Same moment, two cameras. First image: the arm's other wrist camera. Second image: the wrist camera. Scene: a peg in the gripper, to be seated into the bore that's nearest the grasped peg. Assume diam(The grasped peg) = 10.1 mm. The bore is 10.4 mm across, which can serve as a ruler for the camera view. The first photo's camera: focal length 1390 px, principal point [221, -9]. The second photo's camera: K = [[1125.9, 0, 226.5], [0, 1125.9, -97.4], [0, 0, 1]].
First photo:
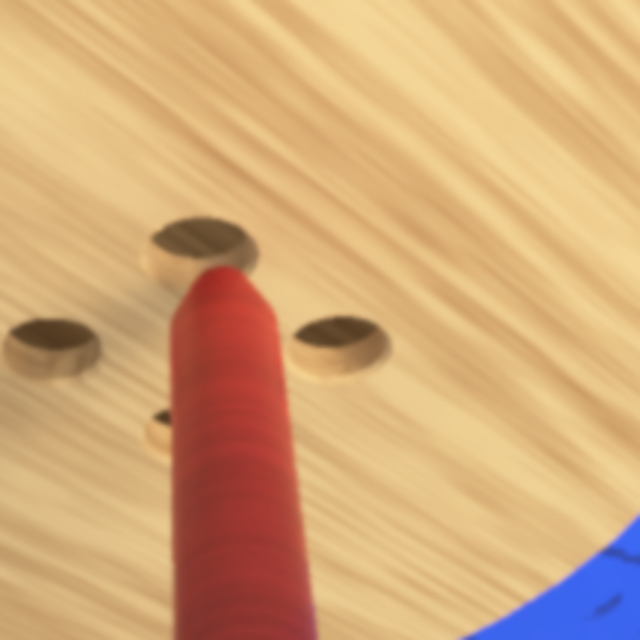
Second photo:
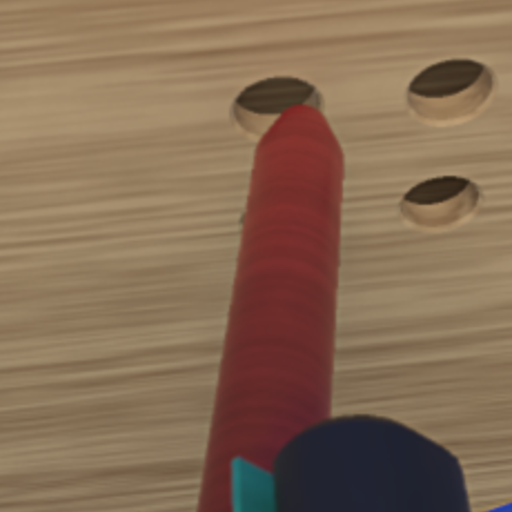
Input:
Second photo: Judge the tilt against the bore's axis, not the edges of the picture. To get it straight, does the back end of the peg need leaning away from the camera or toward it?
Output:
Away from the camera
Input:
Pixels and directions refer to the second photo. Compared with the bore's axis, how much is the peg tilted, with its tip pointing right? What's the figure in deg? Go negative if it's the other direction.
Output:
10.4
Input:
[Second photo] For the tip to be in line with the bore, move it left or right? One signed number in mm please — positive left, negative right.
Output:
2.7
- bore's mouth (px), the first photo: [199, 257]
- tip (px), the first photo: [221, 291]
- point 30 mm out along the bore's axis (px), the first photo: [210, 548]
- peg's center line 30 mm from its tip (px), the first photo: [237, 523]
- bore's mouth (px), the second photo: [277, 111]
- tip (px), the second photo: [302, 125]
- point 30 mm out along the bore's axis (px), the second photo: [314, 339]
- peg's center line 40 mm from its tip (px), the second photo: [271, 414]
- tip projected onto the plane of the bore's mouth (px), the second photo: [299, 107]
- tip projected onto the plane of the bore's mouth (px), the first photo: [220, 268]
